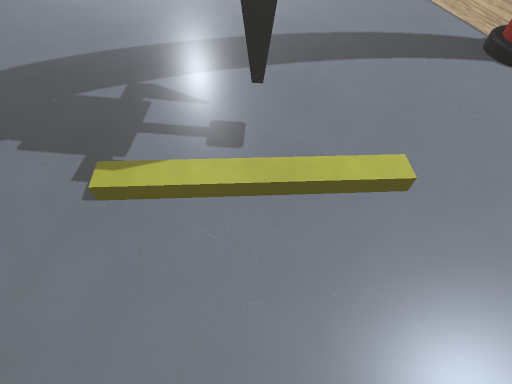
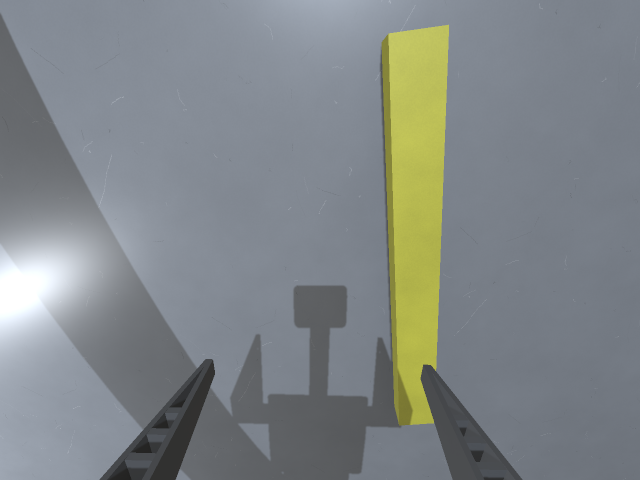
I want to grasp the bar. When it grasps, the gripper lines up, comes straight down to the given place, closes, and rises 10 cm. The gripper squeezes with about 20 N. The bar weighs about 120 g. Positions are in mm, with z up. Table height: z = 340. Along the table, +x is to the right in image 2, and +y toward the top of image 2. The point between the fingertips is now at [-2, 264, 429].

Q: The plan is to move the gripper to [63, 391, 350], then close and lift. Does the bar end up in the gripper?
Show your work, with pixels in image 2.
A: Open fingertips: [365, 48] and [539, 52]
Their height above the table: 10 mm
Way in: clear.
The fingers overlap it by 8 mm from their tips.
Width at the pads: 28 mm
Once gripped, the pads press on it head-on.
Weight: about 120 g
Center of mass: [413, 272], 127 mm horizontally from the middle of where it's gripped
The pads can hold that.
Answer: Yes.

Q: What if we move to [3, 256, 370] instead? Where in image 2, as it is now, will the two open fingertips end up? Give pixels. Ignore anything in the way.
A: [257, 301] and [399, 305]

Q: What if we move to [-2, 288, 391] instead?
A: [233, 270] and [404, 274]

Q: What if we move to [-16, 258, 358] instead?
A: [232, 288] and [366, 291]

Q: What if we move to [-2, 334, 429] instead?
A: [184, 202] and [450, 209]

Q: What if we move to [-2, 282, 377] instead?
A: [242, 268] and [397, 272]

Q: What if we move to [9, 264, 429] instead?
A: [243, 365] and [449, 370]

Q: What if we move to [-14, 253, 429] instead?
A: [191, 385] and [392, 390]
